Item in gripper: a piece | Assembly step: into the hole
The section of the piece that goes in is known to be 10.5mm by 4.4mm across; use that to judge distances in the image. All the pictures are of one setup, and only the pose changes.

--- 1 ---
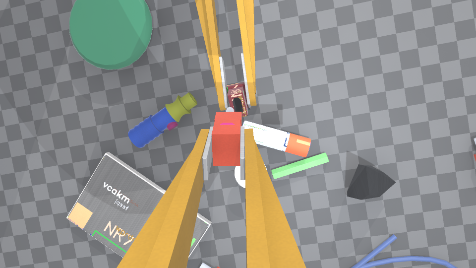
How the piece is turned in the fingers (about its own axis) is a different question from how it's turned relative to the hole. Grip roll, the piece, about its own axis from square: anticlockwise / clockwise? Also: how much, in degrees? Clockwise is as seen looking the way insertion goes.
0.0 deg
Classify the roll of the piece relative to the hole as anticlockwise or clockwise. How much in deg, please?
12.0 deg clockwise
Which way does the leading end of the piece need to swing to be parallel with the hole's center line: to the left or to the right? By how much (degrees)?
0.0 deg
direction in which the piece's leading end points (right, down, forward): [0.01, -0.36, 0.93]

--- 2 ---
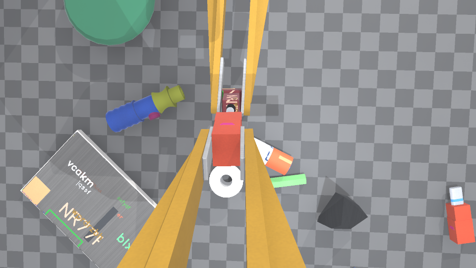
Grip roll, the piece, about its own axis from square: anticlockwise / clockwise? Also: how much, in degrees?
0.0 deg
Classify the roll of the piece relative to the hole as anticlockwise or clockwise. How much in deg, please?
0.0 deg
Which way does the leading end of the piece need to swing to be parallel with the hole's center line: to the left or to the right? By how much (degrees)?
0.1 deg left
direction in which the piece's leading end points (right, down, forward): [0.01, -0.36, 0.93]

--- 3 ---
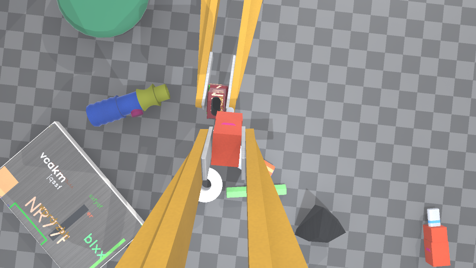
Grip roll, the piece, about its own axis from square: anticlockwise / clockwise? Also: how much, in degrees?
5.8 deg clockwise
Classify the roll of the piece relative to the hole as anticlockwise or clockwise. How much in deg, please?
0.6 deg clockwise
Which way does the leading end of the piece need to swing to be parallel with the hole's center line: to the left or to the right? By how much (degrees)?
1.2 deg left
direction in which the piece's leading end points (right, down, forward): [0.01, -0.36, 0.93]

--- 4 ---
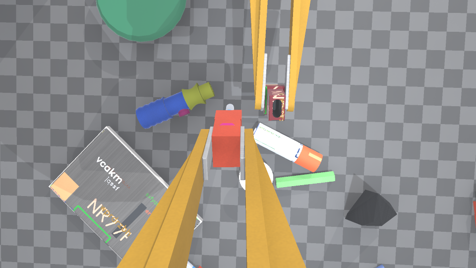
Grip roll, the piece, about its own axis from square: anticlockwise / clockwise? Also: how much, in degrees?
0.0 deg
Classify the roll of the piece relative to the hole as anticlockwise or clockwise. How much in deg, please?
0.3 deg anticlockwise
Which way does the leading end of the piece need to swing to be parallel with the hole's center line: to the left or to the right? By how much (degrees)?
0.4 deg left
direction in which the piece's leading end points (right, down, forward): [0.01, -0.41, 0.91]

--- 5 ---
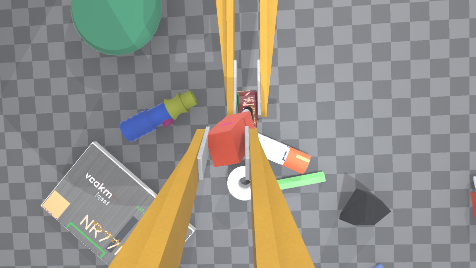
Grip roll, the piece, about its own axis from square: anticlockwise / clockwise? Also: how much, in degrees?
15.6 deg anticlockwise
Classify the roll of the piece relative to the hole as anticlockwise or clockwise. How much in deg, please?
11.8 deg anticlockwise
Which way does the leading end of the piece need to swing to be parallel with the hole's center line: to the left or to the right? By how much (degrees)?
14.1 deg left
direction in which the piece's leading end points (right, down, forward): [0.26, -0.33, 0.91]

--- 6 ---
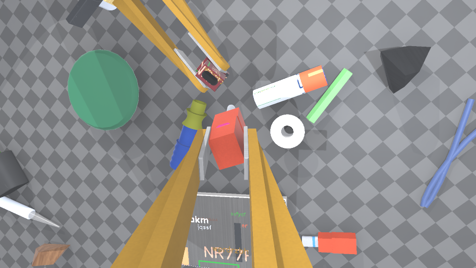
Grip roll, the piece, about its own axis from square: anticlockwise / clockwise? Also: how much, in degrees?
18.6 deg anticlockwise
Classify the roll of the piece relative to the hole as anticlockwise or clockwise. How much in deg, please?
29.8 deg clockwise
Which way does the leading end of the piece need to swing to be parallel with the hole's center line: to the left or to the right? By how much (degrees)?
1.8 deg left
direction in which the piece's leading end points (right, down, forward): [0.04, -0.40, 0.91]

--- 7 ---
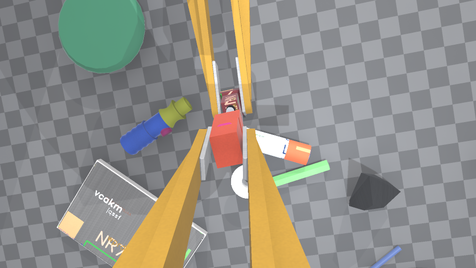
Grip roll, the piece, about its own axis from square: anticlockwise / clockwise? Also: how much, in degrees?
12.1 deg anticlockwise
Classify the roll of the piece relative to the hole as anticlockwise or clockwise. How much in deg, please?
0.0 deg
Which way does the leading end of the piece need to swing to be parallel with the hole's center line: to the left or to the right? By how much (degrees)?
0.4 deg left
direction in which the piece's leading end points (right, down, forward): [0.02, -0.36, 0.93]

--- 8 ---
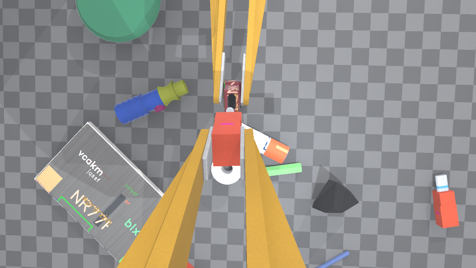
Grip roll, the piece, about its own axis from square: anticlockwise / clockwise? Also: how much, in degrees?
0.0 deg
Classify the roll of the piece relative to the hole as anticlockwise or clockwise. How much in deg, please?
0.0 deg
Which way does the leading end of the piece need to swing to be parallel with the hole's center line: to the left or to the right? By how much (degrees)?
0.0 deg
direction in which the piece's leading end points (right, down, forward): [0.01, -0.36, 0.93]
